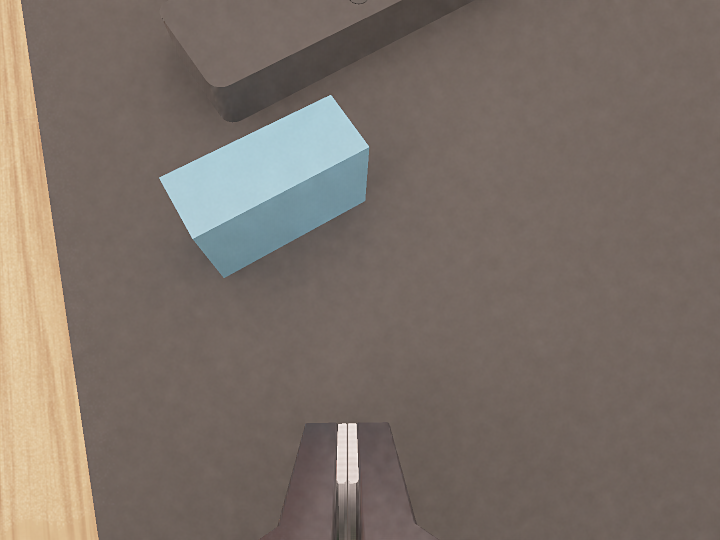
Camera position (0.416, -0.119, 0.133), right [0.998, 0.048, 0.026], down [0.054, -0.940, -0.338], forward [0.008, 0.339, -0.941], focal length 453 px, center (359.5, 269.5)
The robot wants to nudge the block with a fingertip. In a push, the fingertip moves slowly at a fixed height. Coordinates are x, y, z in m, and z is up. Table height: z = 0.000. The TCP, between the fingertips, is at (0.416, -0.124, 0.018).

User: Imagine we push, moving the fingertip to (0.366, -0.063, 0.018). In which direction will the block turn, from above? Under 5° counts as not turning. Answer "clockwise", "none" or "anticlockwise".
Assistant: clockwise

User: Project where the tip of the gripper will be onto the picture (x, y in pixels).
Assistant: (181, 212)

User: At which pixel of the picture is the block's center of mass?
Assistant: (274, 190)
